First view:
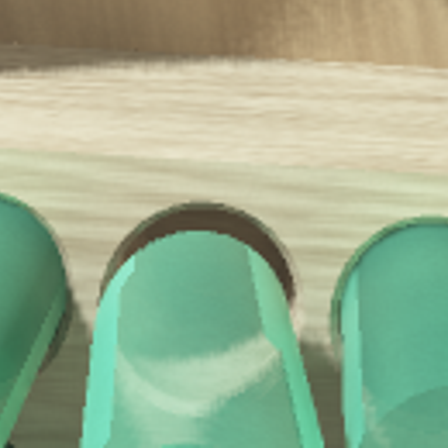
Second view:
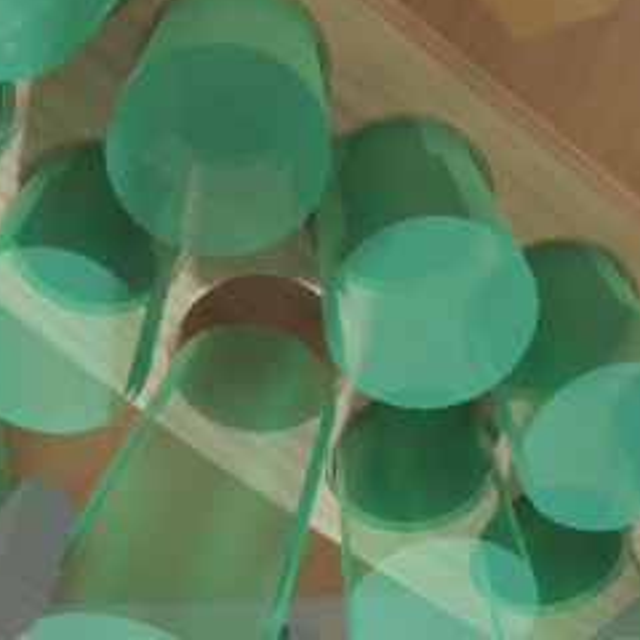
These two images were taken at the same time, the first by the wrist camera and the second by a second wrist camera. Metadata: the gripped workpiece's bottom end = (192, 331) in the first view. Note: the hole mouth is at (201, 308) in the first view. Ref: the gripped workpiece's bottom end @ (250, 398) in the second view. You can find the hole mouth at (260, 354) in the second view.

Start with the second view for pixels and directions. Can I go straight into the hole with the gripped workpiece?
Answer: Not yet. Tilt the gripped workpiece's rear end 8.6° to the right, pivoting on its leading end. Shift the gripped workpiece 1.2 mm to the right and 1.9 mm nearer to the camera. Then slide it straight in.
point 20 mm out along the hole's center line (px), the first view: (184, 391)
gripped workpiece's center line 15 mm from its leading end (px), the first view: (196, 389)
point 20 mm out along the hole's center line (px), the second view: (257, 419)
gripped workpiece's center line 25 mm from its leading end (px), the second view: (214, 485)
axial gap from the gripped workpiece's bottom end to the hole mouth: 10.5 mm
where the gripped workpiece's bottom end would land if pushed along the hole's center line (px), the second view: (251, 364)
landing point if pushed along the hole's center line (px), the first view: (201, 291)
